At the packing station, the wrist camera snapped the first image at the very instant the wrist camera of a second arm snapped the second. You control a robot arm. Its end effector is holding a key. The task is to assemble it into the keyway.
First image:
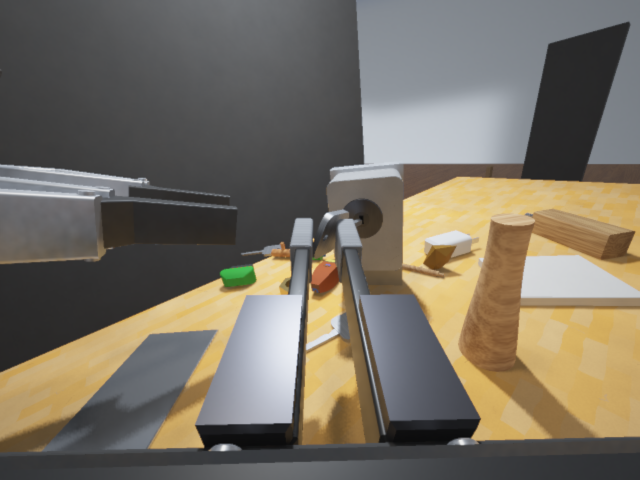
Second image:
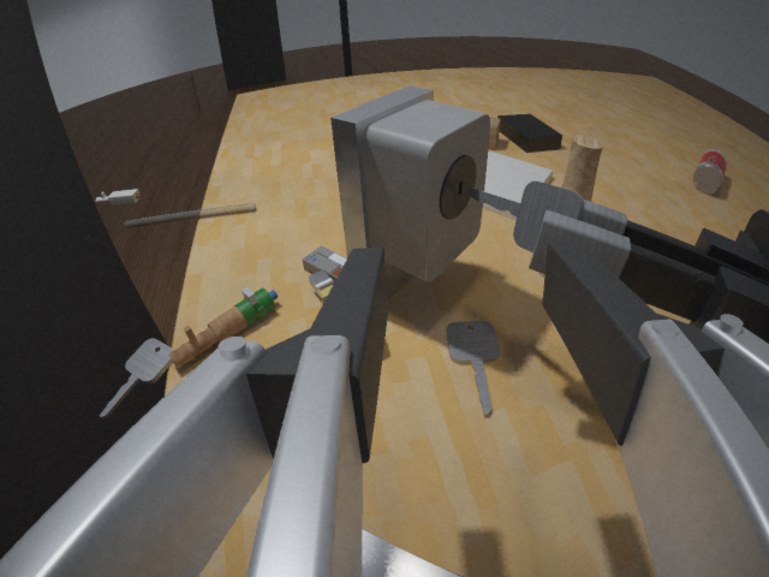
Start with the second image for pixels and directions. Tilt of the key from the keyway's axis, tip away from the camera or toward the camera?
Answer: away
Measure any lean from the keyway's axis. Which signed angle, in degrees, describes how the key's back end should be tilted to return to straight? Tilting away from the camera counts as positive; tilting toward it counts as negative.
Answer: +21°
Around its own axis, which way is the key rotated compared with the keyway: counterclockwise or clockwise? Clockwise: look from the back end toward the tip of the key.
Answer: clockwise
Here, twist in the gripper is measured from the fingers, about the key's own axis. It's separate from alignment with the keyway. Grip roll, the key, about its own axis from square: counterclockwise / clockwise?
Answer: clockwise
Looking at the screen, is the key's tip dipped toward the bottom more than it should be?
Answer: Yes
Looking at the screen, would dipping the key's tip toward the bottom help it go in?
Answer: No
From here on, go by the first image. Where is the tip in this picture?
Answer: (360, 222)
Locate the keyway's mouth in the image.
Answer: (361, 219)
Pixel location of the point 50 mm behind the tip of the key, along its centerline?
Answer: (327, 234)
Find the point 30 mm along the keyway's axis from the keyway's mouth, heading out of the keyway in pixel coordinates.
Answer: (358, 235)
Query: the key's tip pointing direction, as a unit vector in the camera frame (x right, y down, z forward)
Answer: [0.49, -0.20, 0.85]
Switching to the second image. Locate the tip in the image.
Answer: (466, 193)
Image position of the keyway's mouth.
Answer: (460, 188)
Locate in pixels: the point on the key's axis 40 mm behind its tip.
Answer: (534, 215)
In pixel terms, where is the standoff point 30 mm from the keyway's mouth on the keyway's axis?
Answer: (518, 209)
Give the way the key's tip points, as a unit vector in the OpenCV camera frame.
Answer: [-0.53, -0.38, 0.76]
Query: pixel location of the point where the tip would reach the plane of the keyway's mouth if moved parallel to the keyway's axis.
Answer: (459, 190)
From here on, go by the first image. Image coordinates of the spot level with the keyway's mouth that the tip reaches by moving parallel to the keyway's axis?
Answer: (360, 221)
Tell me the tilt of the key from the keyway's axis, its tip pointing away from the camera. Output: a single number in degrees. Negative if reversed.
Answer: 9
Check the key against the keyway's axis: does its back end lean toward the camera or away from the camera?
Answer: toward
